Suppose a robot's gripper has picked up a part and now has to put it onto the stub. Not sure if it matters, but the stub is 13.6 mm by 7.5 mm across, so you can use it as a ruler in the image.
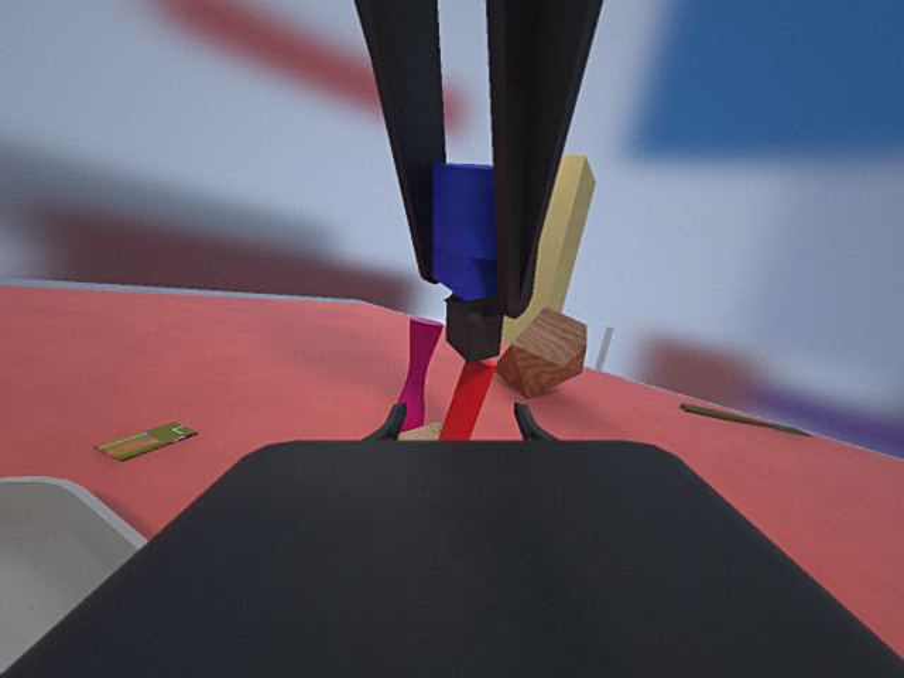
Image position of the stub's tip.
(482, 359)
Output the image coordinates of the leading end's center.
(471, 347)
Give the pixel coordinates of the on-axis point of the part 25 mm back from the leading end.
(475, 290)
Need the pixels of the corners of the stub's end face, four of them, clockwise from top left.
(465, 353), (475, 352), (499, 365), (489, 366)
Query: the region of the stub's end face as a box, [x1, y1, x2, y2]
[465, 352, 499, 366]
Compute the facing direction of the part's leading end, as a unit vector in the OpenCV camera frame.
[-0.04, 0.88, 0.48]
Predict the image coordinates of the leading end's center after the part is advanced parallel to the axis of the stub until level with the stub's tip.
(467, 359)
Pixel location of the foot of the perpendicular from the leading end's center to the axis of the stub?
(486, 348)
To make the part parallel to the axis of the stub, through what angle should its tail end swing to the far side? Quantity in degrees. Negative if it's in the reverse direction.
16
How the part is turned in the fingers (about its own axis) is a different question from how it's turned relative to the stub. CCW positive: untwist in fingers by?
+19°
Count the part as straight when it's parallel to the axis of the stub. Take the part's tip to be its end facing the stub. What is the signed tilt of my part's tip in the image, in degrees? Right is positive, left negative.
13°
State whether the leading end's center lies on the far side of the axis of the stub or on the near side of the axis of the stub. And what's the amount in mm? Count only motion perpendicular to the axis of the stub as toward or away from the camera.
7.9 mm to the near side
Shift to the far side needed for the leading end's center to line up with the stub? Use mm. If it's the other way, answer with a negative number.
7.9
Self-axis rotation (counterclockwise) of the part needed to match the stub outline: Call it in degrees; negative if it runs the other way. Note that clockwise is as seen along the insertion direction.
20
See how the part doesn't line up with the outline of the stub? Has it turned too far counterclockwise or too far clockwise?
clockwise
